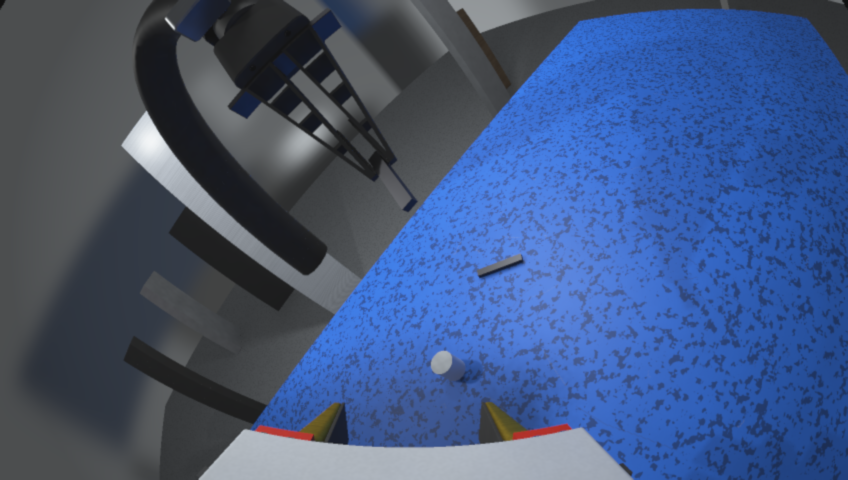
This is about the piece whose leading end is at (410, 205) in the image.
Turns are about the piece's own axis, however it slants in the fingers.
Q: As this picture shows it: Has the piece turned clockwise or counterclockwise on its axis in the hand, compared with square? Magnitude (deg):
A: 13° counterclockwise
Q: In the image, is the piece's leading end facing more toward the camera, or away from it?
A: toward
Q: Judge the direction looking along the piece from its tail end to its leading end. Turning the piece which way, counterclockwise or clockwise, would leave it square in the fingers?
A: counterclockwise
